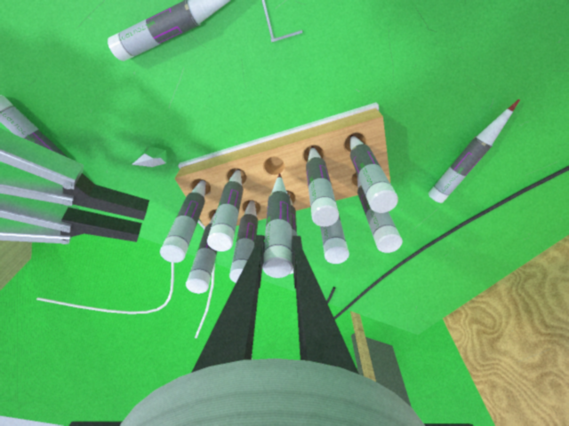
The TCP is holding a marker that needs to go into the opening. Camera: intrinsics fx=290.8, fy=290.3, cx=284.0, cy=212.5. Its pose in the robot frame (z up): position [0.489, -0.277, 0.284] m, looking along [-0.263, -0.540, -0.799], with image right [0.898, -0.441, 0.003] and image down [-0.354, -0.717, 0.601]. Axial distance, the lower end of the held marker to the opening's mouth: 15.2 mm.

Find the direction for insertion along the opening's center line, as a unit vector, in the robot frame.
[0.00, 0.00, -1.00]
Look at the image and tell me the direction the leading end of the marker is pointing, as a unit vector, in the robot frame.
[0.00, 0.00, -1.00]
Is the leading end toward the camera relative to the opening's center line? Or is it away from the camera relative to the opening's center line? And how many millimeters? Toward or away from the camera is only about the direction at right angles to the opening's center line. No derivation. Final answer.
Toward, 0.7 mm
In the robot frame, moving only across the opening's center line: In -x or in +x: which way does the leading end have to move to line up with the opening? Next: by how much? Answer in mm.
-x, 5.1 mm
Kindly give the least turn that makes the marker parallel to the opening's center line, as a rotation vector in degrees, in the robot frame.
[0, 0, 0]
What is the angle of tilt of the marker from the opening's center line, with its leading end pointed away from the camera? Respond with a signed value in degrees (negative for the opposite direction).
0
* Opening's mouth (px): (274, 166)
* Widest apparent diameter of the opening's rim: 20 px
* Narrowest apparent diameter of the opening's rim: 18 px
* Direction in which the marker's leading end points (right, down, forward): [0.00, -0.60, 0.80]
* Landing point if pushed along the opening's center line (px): (279, 166)
